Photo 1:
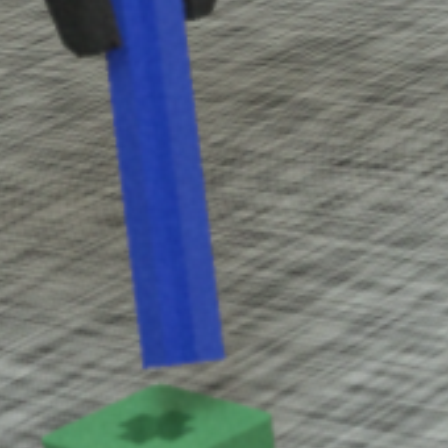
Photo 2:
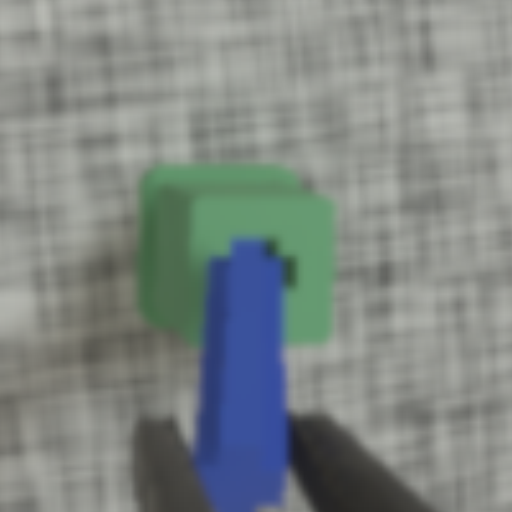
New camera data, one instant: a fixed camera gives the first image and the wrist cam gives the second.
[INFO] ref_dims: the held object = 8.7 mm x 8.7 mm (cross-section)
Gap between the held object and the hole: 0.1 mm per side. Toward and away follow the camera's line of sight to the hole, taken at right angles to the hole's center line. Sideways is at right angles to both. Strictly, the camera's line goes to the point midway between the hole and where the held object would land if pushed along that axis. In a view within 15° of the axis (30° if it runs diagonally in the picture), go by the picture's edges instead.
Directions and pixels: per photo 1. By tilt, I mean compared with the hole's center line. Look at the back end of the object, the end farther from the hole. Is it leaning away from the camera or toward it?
Away
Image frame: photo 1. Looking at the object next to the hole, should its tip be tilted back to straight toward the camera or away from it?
Its tip should be tilted back away from the camera.
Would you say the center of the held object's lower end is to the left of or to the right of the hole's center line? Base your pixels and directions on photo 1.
right
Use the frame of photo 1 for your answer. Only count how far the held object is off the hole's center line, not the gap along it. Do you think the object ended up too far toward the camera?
No
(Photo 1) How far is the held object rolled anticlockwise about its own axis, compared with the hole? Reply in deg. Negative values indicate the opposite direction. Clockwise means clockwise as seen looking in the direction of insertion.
0.0
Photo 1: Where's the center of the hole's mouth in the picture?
[156, 427]
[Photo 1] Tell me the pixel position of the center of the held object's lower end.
[184, 363]
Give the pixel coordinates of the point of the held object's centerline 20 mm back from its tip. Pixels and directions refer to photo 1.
[162, 183]
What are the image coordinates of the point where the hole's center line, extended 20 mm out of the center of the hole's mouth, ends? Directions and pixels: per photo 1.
[134, 257]
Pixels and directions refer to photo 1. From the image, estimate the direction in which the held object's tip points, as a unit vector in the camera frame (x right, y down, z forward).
[0.12, 0.99, 0.01]
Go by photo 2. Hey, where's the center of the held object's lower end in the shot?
[244, 271]
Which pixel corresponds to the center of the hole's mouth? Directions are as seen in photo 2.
[263, 273]
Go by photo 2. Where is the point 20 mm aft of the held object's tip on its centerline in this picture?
[242, 348]
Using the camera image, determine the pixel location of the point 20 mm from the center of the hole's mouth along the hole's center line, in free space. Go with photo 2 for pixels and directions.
[309, 301]
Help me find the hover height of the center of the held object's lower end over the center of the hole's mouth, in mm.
6.3
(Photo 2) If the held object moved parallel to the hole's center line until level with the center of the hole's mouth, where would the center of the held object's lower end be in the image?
[231, 263]
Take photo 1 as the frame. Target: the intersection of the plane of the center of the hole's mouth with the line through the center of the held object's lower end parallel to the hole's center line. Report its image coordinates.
[190, 416]
